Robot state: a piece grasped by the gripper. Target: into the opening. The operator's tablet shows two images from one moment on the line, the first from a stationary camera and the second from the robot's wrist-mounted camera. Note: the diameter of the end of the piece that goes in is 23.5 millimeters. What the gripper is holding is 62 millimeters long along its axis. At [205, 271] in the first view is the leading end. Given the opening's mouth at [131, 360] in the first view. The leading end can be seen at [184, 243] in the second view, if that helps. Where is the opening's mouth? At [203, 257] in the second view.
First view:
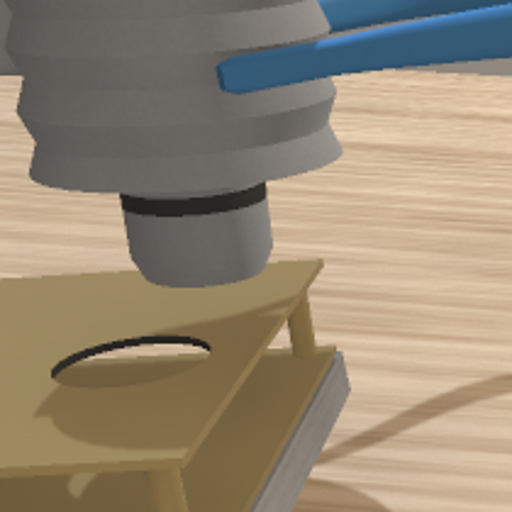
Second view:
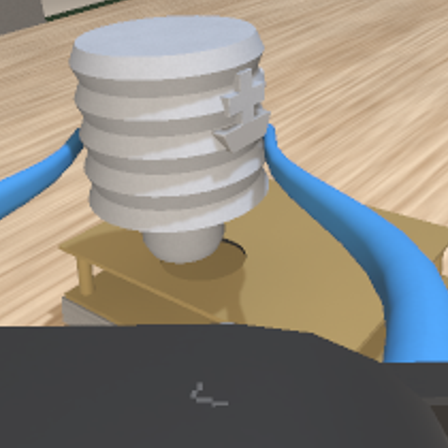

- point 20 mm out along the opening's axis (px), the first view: [105, 244]
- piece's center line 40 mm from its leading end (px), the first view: [168, 19]
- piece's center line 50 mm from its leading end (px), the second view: [169, 77]
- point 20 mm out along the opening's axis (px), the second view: [200, 199]
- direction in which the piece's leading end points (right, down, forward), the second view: [0.05, 0.94, 0.33]
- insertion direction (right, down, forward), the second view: [0.03, 0.96, 0.29]
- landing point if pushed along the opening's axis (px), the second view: [187, 283]
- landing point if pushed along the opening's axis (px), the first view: [220, 345]

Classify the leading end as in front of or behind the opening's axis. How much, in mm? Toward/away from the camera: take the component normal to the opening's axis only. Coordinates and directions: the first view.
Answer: behind, 0.6 mm

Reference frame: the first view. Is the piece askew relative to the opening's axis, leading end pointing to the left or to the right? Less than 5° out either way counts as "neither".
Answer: neither
